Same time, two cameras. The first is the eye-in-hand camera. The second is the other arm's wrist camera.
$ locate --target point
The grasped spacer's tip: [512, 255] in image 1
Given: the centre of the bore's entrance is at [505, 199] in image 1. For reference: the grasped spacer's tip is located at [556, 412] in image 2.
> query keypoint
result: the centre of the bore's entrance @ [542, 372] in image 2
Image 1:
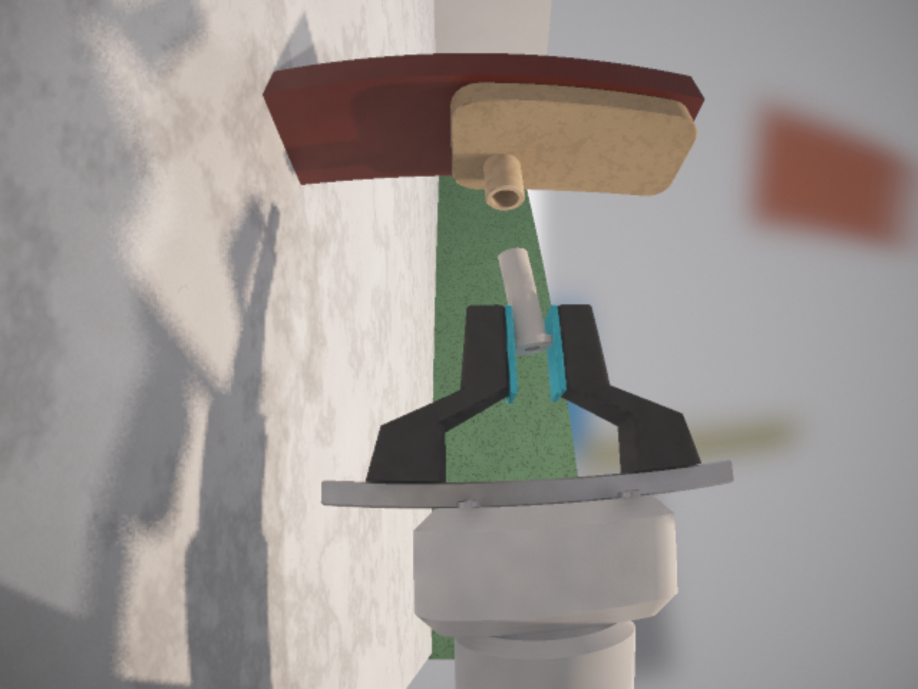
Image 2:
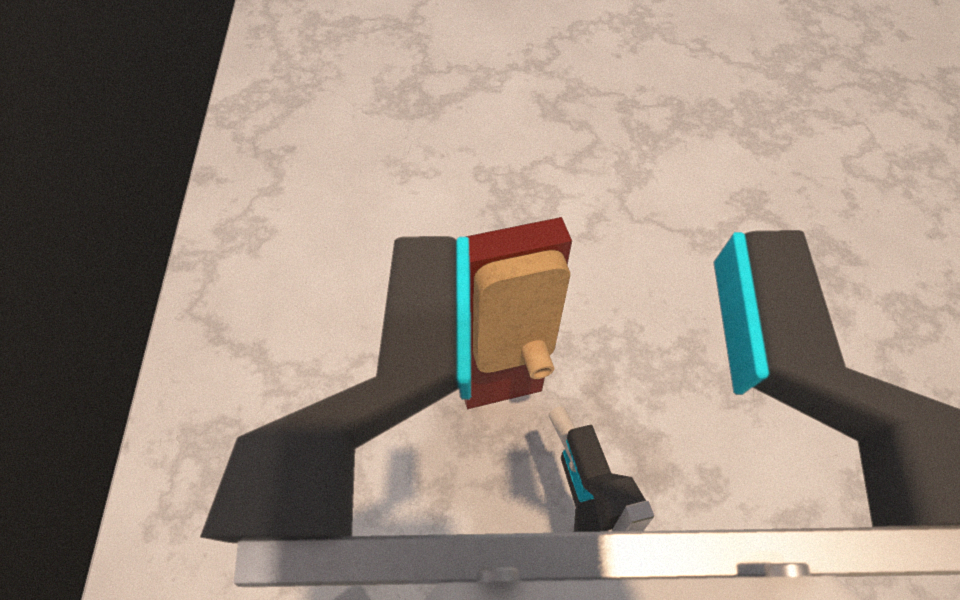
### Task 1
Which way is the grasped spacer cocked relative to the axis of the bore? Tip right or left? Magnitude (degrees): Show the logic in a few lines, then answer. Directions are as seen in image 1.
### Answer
Tip at [512, 255]
20 mm back along its center line: [527, 323]
If it were straight, that would be at [518, 321]
The difference has a component of 9.5 px right
At about 3.88 px/mm, that's 9.5 / 3.88 = 2.4 mm
Its tail end leans asin(2.4 / 20) = 7° that way, so its tip points left
Final answer: 7° left
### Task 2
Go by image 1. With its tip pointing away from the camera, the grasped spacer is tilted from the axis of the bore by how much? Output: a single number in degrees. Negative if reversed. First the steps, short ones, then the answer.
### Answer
Tip at [512, 255]
20 mm back along its center line: [527, 323]
If it were straight, that would be at [518, 321]
The difference has a component of 3.1 px farther from the camera
At about 1.57 px/mm, that's 3.1 / 1.57 = 2.0 mm
Its tail end leans asin(2.0 / 20) = 6° that way, so its tip points closer to the camera
Final answer: -6
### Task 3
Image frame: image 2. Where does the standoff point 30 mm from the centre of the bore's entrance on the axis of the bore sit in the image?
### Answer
[564, 432]
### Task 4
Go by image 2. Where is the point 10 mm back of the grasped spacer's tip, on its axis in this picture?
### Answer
[566, 430]
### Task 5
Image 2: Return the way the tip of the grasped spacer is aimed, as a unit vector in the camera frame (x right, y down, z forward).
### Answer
[-0.34, -0.71, 0.62]
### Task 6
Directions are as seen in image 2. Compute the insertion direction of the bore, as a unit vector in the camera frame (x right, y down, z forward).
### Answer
[-0.26, -0.81, 0.53]
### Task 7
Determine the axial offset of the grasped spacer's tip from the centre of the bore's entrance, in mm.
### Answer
20.3
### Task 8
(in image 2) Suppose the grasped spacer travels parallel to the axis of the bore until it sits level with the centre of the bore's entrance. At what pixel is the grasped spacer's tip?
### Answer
[542, 372]
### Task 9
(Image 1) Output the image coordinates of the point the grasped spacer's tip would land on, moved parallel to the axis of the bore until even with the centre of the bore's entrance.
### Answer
[507, 198]
